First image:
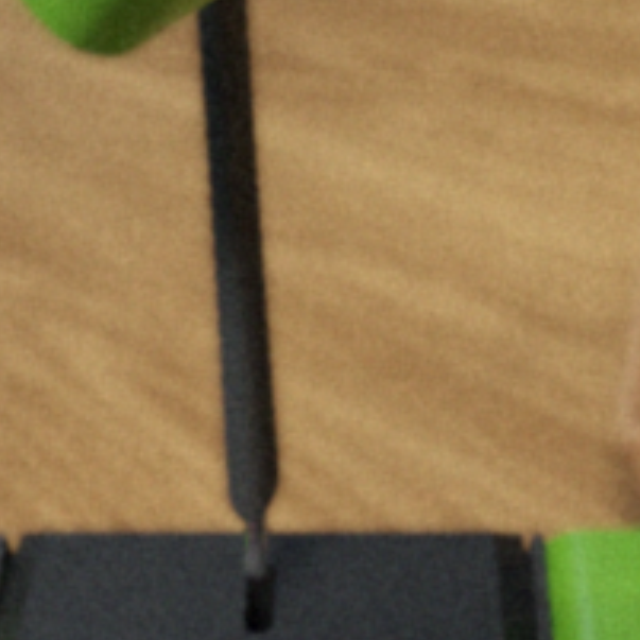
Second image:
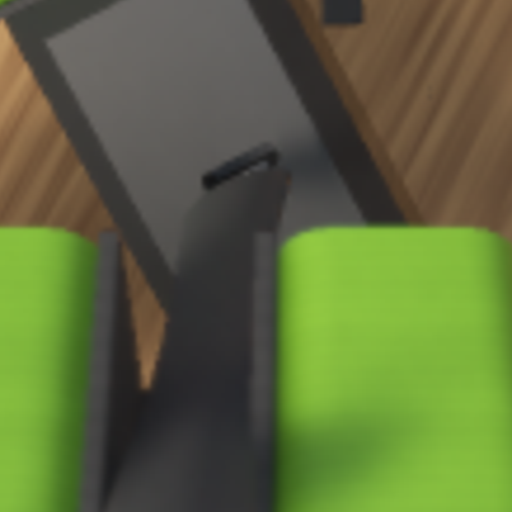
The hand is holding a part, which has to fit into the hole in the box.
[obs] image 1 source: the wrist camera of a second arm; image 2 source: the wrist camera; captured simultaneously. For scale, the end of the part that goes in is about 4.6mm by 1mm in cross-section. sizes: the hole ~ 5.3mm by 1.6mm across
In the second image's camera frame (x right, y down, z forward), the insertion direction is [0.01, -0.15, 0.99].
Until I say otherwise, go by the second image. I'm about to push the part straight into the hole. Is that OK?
Yes. It's lined up and straight, so guide it straight in.

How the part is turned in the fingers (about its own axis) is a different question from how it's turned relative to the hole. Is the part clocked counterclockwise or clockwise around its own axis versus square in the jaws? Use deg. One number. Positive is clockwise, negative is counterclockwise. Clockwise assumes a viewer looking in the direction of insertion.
-28
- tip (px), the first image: [258, 553]
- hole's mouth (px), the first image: [260, 597]
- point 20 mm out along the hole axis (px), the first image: [239, 298]
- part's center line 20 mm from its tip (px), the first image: [237, 236]
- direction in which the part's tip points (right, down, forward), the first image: [0.00, 0.78, 0.63]
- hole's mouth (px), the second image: [240, 169]
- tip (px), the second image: [240, 181]
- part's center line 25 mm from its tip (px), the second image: [218, 290]
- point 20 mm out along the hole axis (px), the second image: [224, 248]
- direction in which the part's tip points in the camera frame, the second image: [0.01, -0.15, 0.99]
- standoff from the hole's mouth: 3.3 mm
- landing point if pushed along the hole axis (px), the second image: [242, 169]
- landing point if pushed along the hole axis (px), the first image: [261, 596]
